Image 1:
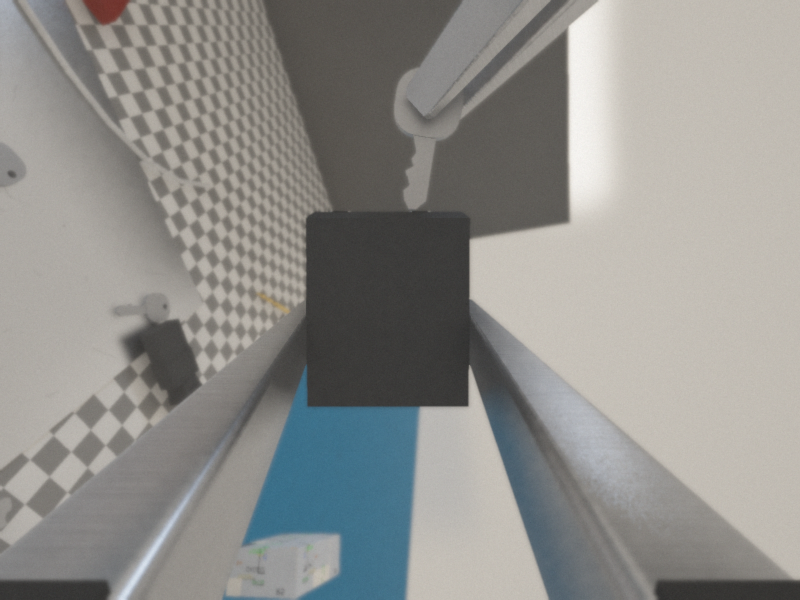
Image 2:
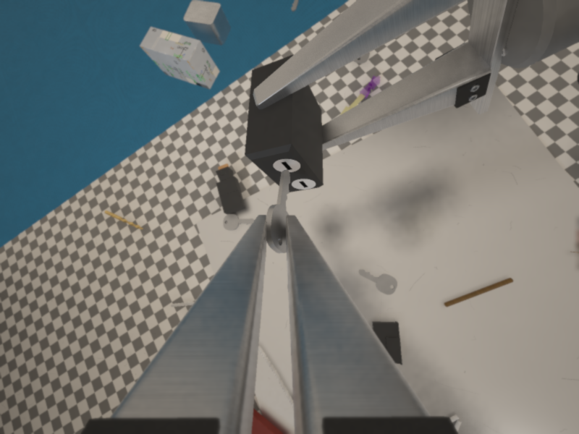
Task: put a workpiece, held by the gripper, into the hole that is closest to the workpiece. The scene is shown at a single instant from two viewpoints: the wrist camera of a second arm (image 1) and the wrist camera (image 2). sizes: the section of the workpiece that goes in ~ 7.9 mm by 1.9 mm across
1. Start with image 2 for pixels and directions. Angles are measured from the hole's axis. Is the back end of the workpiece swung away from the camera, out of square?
No
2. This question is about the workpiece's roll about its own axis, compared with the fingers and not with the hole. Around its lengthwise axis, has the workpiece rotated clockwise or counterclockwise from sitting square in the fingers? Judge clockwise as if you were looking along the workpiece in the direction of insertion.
counterclockwise
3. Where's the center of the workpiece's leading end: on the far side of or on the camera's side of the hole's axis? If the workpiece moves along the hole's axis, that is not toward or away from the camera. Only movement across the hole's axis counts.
far side
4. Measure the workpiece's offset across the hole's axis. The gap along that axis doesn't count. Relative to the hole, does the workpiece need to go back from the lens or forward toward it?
Forward toward the lens, 2 mm.
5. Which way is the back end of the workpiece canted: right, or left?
It's canted left.
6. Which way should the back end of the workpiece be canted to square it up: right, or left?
It should be canted right.
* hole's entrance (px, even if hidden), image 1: (418,214)
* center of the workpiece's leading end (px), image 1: (411,209)
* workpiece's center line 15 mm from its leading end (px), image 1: (419,161)
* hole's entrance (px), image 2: (286,165)
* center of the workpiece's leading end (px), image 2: (286,171)
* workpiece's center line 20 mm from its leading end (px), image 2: (282,204)
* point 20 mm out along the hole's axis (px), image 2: (285,202)
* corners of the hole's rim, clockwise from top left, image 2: (280,162), (285,161), (292,169), (288,170)
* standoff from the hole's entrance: 2 mm
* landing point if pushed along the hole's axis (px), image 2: (286,167)
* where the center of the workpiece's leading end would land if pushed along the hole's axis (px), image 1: (411,215)
